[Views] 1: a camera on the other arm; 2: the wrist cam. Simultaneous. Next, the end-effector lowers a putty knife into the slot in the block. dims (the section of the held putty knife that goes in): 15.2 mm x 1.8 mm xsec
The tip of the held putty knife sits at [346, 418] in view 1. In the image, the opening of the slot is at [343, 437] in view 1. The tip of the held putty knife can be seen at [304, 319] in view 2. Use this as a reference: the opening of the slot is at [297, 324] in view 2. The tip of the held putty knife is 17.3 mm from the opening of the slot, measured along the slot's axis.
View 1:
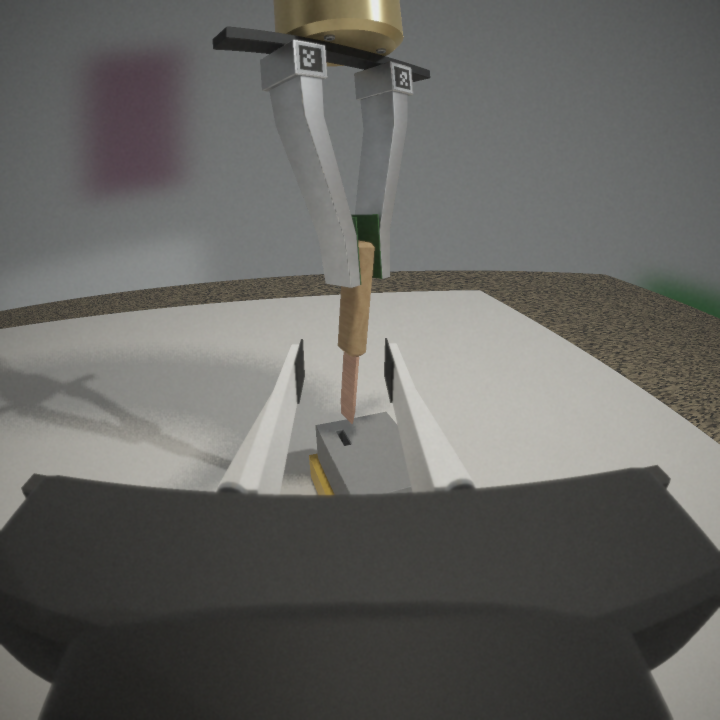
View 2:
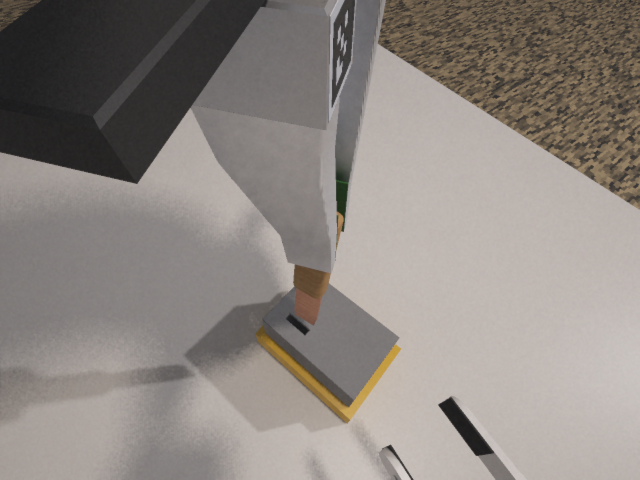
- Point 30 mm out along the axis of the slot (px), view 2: [296, 306]
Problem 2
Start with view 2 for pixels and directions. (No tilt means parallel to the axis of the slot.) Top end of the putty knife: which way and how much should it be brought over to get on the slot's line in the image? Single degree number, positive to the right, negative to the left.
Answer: -4°
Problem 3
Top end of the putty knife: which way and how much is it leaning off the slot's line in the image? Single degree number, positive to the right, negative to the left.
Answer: 4°
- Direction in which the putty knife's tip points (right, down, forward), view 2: [-0.10, 0.60, 0.80]
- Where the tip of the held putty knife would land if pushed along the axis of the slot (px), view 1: [347, 442]
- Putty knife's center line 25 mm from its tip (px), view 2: [307, 301]
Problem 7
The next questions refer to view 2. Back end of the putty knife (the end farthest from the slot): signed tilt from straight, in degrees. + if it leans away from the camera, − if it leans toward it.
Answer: 3°
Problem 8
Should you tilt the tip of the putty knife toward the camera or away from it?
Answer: away
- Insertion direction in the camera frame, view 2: [-0.04, 0.55, 0.83]
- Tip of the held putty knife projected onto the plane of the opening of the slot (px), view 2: [304, 329]
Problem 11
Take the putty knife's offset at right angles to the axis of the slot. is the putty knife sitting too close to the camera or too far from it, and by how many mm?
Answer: too close to the camera, 4 mm
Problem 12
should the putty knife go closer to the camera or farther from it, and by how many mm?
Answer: farther from the camera, 4 mm
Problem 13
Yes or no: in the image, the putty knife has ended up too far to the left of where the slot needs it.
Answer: No
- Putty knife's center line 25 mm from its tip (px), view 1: [349, 380]
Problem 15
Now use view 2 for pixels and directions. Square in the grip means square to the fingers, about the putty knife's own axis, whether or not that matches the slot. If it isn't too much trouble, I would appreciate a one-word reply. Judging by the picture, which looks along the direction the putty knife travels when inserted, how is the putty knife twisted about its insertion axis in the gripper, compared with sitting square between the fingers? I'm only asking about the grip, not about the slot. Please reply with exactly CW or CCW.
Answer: CW
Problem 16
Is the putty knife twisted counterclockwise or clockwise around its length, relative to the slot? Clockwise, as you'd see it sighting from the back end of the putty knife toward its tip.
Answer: Counterclockwise
